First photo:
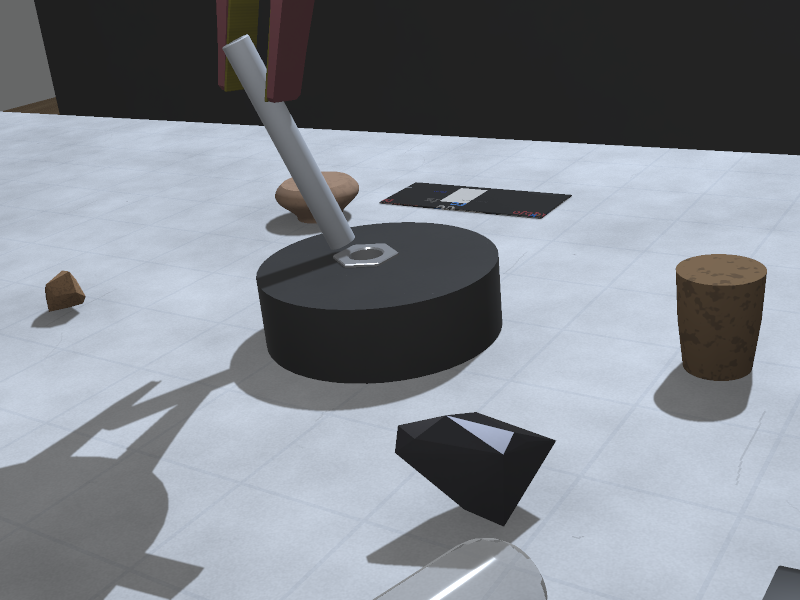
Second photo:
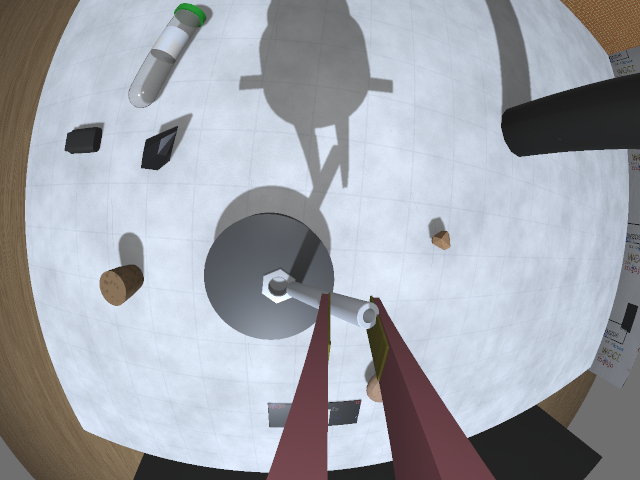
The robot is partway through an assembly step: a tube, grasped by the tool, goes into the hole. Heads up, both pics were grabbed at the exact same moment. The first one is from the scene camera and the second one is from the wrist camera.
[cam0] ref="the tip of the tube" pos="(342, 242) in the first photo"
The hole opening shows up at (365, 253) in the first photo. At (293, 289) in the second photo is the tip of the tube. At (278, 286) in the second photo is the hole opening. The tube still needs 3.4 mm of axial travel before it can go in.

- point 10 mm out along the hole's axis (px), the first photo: (362, 229)
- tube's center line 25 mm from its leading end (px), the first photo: (313, 187)
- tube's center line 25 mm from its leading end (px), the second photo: (307, 294)
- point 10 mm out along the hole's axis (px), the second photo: (278, 291)
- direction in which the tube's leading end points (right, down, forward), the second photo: [-0.45, 0.06, 0.89]
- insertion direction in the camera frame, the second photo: [-0.17, -0.13, 0.98]
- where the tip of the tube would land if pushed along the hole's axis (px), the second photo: (293, 287)
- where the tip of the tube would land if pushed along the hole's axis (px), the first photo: (343, 250)
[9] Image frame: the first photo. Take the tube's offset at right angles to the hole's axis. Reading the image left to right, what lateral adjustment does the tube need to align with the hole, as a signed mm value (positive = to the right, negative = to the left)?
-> +8 mm
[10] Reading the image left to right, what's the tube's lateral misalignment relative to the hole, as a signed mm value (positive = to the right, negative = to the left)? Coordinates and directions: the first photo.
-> -8 mm
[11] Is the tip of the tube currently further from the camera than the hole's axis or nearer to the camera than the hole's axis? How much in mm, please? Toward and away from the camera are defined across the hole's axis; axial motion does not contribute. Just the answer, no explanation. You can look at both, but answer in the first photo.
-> 6 mm further
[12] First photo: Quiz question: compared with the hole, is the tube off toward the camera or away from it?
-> Away from it
